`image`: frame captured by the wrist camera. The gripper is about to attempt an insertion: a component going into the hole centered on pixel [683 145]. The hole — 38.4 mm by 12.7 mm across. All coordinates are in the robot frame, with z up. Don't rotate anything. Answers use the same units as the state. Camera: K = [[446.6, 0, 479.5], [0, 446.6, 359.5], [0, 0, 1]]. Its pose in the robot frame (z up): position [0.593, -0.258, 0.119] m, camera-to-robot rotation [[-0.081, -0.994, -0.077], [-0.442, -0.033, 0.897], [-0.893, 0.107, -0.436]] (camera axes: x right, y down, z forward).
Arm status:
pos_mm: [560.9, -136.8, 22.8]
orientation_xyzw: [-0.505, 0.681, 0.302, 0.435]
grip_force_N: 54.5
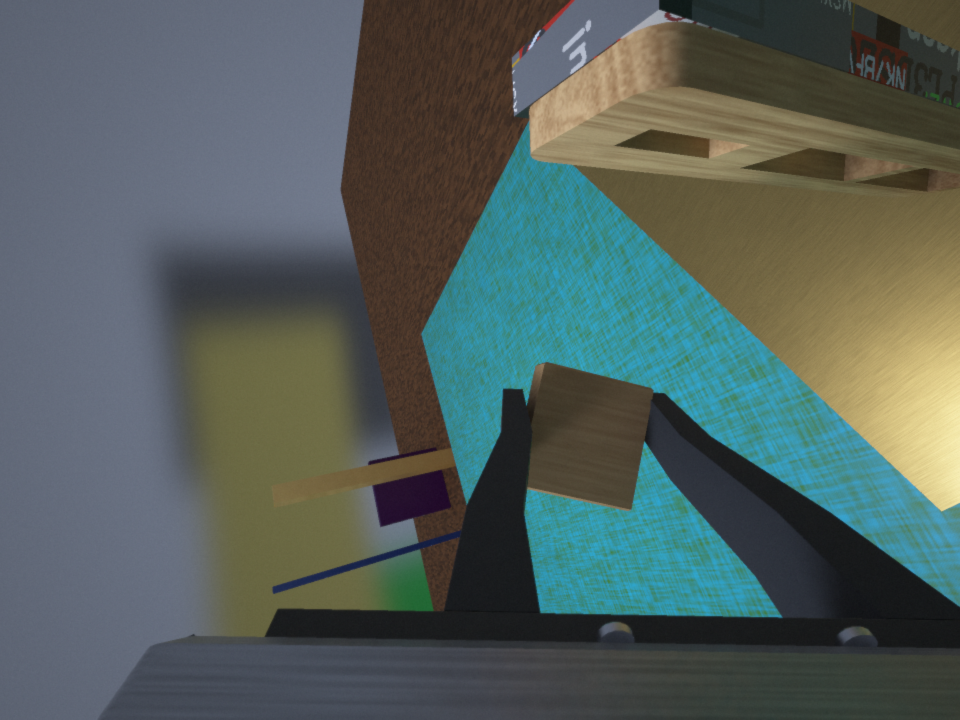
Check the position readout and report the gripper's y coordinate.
-136.8

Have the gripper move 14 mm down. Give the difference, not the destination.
[0.0, 0.0, -14.0]

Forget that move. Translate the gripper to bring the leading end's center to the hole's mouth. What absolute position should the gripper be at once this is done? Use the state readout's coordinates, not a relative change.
[625.4, -166.8, 11.8]
